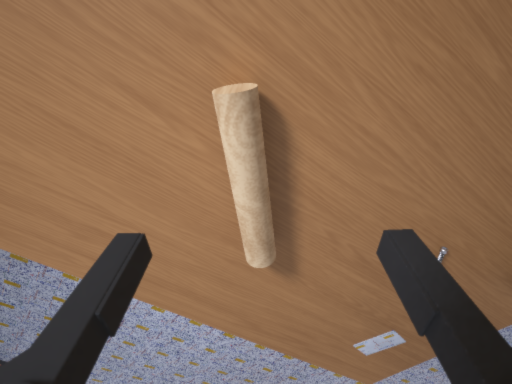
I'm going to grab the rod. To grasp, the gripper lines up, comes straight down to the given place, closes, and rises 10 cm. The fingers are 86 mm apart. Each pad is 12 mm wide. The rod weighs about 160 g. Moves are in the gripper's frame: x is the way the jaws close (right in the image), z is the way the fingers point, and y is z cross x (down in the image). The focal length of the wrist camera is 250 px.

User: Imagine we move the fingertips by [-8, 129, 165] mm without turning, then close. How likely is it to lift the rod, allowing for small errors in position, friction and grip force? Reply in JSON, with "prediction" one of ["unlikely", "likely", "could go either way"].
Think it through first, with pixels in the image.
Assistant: Open fingertips: [220, 223] and [291, 222]
Their height above the table: 18 mm
Way in: clear.
The fingers overlap it by 22 mm from their tips.
Width at the pads: 40 mm
Once gripped, the pads press on it about 5° from head-on.
Weight: about 160 g
Center of mass: [250, 189], 49 mm horizontally from the middle of where it's gripped
The pads can hold that.
Answer: {"prediction": "likely"}

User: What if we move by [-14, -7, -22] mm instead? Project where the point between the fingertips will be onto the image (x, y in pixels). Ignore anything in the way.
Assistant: [213, 281]

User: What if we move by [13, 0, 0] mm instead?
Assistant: [297, 242]

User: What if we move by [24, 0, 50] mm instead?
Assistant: [306, 176]

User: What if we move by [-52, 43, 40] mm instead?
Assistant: [176, 248]

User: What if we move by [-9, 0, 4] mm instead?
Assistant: [240, 236]

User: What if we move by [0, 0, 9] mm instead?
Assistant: [262, 226]

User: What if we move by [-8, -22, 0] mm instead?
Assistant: [238, 193]

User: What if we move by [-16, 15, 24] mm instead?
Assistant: [230, 231]
